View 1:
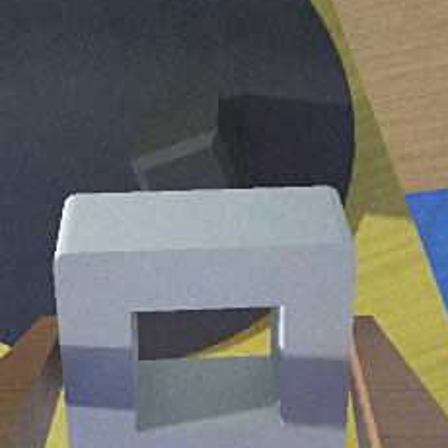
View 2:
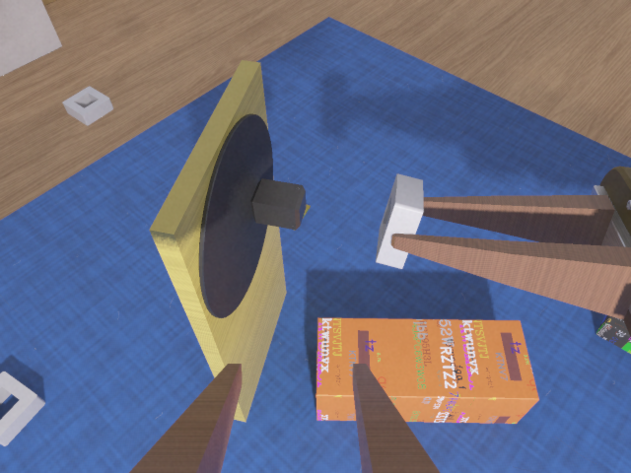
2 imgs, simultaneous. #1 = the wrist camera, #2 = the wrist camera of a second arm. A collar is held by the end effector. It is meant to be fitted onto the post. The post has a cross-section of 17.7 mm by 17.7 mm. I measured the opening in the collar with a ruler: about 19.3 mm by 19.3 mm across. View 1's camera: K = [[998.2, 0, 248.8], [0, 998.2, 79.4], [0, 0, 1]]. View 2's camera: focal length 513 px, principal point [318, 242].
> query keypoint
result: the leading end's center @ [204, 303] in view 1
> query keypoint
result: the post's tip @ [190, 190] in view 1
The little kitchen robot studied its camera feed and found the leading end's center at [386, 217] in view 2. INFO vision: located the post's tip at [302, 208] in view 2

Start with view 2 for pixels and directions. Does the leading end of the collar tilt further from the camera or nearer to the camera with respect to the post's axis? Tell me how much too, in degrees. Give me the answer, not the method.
6 degrees nearer
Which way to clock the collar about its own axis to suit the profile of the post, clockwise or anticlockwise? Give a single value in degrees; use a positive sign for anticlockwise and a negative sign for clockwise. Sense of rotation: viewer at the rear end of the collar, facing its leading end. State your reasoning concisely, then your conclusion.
Across its leading end, its midline runs from [377, 244] to [396, 187]
Matched to the post, that would run from [378, 236] to [395, 195]
So it's rolled about 21° clockwise
Answer: 21
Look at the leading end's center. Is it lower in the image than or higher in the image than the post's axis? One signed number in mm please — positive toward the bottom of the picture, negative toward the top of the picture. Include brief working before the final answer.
Leading end at [386, 217], post at [302, 208]
Gap along the axis ≈ 45.6 mm
Pushed straight on, it lands at [304, 203]
Its miss has a component of 5.5 px toward the top of the picture
Scale that way ≈ 1.82 px/mm
Offset = 5.5 / 1.82 = 3.0 mm
Answer: -3.0
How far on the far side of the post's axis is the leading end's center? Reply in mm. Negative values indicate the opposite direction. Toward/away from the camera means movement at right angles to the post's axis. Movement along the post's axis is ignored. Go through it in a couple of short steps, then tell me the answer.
View 2: leading end at [386, 217], post at [302, 208]
View 1: leading end at [204, 303], post at [190, 190]
Let g be the gap along the axis, d the offset away from view 2's camera, and s the offset downward in view 2
s ≈ -3.0 mm
In view 2 it looks 45.3 mm out along the axis: 0.98 g + 0.18 d = 45.3
In view 1 it looks 3.5 mm across the axis (right is positive): 0.92 d - 0.39 s = 3.5
Solving: g = 45.8 mm, d = 2.5 mm
Answer: 2.5
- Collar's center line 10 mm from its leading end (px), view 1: [206, 347]
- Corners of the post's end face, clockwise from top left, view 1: [142, 171], [210, 145], [237, 209], [170, 234]
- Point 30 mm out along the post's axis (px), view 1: [183, 262]
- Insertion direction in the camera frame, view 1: [-0.02, -0.27, 0.96]
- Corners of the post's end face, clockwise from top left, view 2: [305, 190], [306, 207], [300, 225], [299, 209]
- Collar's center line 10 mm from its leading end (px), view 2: [404, 221]
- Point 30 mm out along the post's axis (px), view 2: [356, 217]
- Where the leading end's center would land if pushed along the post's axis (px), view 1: [210, 183]
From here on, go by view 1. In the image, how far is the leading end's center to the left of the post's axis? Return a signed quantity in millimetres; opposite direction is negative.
-3.6
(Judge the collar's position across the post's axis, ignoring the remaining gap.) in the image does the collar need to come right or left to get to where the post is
left
